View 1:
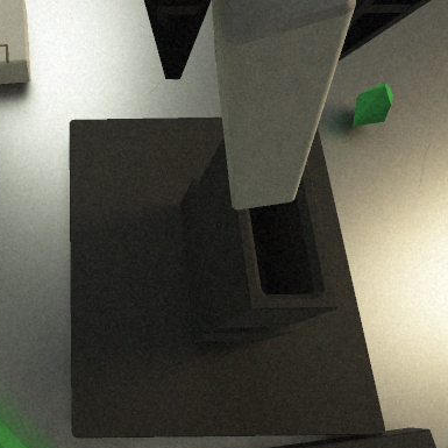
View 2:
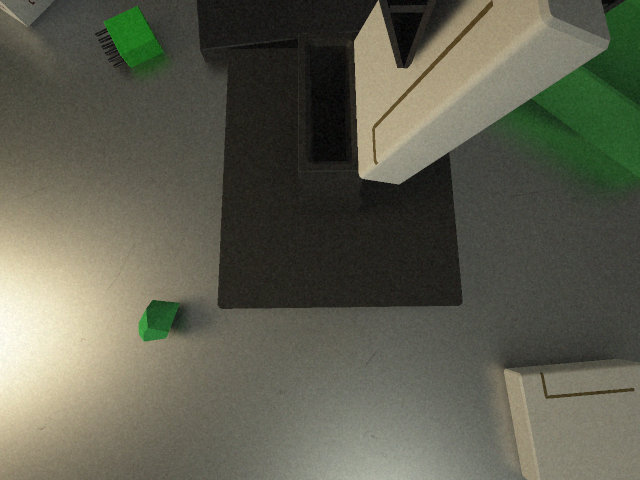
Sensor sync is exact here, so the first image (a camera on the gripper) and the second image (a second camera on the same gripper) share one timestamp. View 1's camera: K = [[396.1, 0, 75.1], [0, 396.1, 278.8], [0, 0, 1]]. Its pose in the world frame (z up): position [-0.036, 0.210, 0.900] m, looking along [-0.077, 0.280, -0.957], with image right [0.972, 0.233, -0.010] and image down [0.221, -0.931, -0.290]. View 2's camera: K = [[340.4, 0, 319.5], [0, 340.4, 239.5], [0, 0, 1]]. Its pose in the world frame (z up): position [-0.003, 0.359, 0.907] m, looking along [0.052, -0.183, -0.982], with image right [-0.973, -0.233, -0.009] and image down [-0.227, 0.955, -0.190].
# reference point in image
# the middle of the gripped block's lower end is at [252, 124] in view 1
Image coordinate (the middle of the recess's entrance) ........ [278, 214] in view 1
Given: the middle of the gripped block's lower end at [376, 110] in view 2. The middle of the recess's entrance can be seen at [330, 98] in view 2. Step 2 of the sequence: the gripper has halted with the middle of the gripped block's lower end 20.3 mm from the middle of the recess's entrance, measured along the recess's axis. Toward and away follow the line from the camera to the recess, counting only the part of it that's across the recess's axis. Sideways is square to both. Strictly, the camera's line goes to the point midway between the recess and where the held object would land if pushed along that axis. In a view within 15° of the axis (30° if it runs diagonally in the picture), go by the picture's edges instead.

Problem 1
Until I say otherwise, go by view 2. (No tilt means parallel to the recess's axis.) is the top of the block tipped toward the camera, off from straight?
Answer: no
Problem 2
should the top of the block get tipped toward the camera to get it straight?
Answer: yes
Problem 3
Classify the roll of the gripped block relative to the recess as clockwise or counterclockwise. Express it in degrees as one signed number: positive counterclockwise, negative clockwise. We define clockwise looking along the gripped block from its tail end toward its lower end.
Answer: -1
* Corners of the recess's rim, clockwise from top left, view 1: [242, 145], [289, 144], [318, 292], [265, 292]
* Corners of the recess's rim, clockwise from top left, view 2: [309, 42], [348, 42], [352, 158], [310, 159]
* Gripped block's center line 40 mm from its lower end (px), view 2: [466, 9]
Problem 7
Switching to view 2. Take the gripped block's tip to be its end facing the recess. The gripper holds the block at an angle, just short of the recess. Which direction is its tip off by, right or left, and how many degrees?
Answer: Left, 20 degrees
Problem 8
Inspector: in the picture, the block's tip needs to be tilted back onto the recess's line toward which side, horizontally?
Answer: Right
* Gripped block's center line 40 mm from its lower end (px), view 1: [259, 3]
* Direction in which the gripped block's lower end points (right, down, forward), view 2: [-0.35, 0.22, 0.91]
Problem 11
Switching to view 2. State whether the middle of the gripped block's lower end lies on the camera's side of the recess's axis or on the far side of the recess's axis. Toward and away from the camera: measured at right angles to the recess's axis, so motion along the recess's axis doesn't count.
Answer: Camera's side
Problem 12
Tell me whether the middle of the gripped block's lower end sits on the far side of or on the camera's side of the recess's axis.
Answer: Camera's side
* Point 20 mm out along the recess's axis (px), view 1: [313, 181]
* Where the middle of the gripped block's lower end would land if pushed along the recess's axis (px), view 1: [226, 165]
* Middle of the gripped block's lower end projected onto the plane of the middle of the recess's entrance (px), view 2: [367, 140]
